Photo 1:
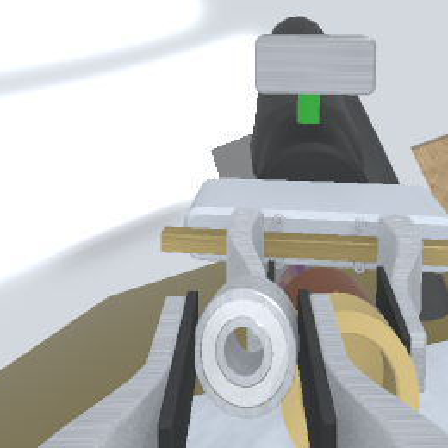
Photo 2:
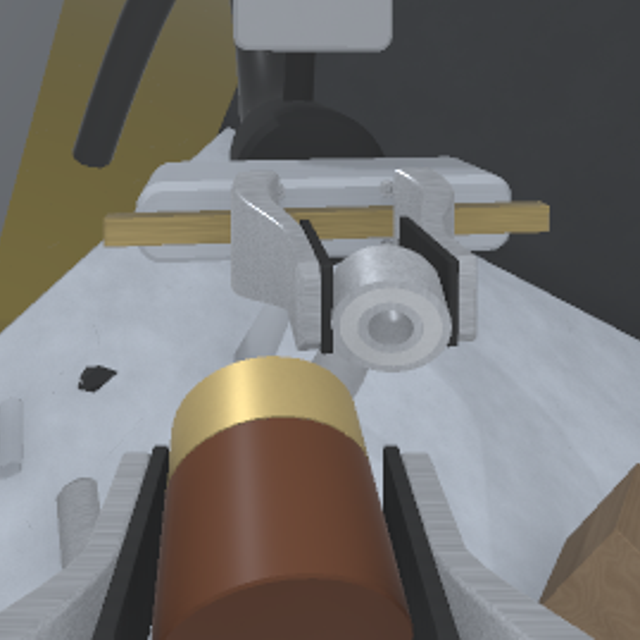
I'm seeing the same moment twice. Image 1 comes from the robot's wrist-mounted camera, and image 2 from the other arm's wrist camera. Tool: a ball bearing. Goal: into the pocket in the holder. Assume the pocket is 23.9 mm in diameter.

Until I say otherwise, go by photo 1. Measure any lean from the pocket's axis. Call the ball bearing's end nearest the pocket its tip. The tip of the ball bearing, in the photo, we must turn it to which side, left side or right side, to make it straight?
left
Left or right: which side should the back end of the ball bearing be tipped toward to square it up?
Right
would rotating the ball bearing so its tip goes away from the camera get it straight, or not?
no
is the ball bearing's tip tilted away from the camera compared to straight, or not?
yes
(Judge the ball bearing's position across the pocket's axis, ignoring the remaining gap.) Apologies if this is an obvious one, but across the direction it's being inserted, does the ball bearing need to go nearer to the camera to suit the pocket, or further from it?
further
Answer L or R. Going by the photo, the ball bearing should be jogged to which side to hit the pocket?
R
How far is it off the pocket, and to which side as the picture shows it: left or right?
20 mm to the left
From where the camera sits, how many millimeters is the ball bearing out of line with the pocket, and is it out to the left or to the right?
20 mm, to the left
